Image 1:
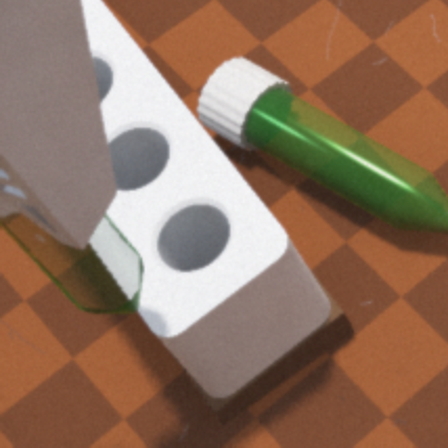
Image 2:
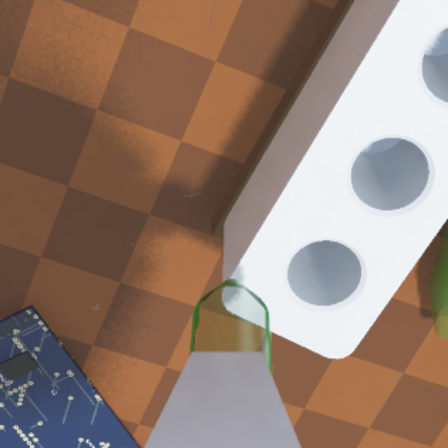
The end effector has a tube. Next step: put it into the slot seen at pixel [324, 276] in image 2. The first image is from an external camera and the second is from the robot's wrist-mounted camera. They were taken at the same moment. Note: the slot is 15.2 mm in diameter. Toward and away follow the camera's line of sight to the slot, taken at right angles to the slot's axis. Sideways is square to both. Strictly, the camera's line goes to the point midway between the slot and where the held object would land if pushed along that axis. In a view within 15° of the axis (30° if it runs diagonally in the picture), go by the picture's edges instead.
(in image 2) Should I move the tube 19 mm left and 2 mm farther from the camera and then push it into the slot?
No. That move goes the wrong way. Move the tube 19 mm right and 2 mm farther from the camera. Then slide it straight in.
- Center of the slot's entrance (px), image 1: (192, 235)
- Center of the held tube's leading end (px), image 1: (130, 305)
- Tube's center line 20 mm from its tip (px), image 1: (92, 261)
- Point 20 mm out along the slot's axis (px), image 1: (158, 189)
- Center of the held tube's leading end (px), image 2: (231, 286)
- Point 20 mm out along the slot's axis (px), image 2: (331, 326)
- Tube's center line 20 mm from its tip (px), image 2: (230, 339)
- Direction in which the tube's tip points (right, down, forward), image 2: [0.00, -0.53, 0.85]
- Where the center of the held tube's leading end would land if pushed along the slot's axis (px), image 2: (232, 273)
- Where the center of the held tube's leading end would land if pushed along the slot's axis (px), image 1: (141, 317)
